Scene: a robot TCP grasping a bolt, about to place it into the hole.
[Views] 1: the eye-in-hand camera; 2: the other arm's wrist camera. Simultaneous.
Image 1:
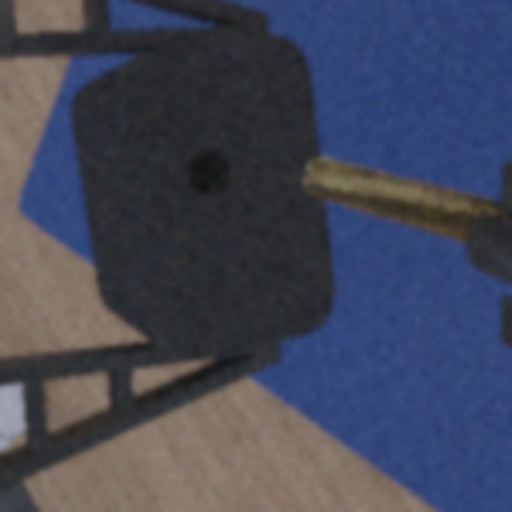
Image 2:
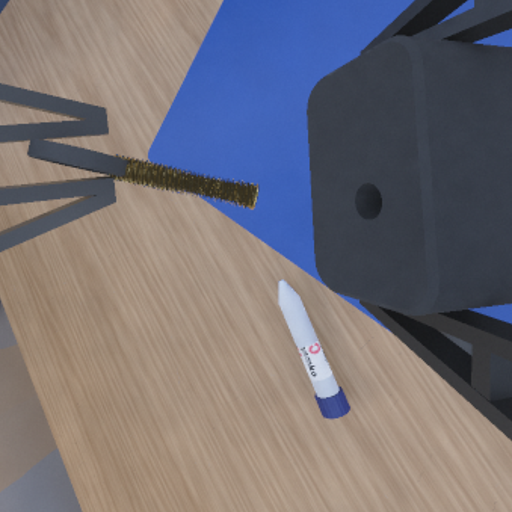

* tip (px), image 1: (317, 176)
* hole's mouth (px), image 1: (209, 173)
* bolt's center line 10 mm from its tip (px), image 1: (399, 199)
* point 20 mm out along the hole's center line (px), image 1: (285, 174)
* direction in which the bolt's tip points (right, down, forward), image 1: [-0.52, -0.30, 0.80]
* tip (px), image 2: (256, 197)
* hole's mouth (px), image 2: (367, 201)
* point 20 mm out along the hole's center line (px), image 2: (230, 205)
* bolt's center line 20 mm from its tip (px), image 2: (121, 168)
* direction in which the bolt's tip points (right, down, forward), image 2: [0.98, 0.21, -0.07]
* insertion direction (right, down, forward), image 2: [0.97, -0.02, 0.25]
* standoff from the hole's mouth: 13.6 mm
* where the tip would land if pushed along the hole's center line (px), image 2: (338, 195)
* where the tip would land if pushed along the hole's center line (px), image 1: (261, 175)

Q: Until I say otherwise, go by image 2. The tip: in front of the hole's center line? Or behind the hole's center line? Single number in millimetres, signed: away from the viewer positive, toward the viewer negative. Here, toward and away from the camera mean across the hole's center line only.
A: 6.1

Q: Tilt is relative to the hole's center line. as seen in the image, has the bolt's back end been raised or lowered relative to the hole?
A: it's been raised.

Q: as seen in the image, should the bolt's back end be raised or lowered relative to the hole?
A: it should be lowered.

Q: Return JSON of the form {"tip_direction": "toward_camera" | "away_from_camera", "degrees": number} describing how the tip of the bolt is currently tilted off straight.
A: {"tip_direction": "toward_camera", "degrees": 18}

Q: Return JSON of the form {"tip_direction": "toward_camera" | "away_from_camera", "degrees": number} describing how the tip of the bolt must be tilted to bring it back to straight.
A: {"tip_direction": "away_from_camera", "degrees": 18}

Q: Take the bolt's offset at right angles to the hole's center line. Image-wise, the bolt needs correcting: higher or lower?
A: Lower

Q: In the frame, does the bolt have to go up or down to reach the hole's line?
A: It has to go down in the frame.
